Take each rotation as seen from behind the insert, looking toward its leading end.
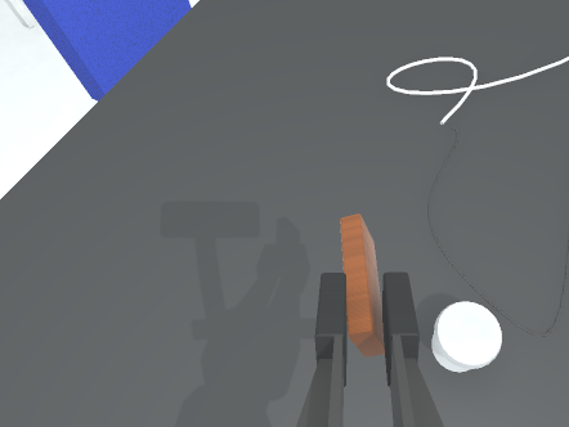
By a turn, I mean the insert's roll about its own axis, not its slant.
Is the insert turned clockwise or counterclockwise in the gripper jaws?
Counterclockwise
